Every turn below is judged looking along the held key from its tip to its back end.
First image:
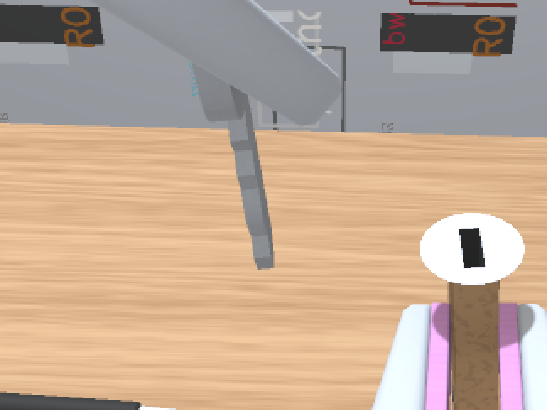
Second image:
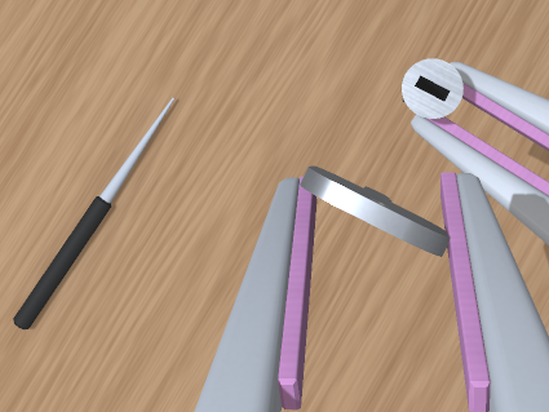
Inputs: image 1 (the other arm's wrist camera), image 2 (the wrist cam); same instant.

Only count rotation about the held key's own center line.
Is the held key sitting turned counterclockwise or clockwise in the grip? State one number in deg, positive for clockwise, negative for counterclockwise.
-28
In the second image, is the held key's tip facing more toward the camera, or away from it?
away
